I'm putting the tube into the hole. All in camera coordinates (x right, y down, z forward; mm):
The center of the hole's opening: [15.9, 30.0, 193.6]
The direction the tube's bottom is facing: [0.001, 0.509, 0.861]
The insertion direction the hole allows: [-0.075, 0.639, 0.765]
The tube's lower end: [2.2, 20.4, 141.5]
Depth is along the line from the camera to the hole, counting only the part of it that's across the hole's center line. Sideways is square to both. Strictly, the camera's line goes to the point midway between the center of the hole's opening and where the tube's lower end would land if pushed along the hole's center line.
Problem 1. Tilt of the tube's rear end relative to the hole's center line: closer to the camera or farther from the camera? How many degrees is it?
10° closer

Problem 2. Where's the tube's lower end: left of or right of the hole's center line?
left

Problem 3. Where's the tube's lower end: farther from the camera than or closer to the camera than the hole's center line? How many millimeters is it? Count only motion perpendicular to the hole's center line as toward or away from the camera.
29.2 mm closer

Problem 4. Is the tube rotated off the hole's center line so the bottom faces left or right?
right
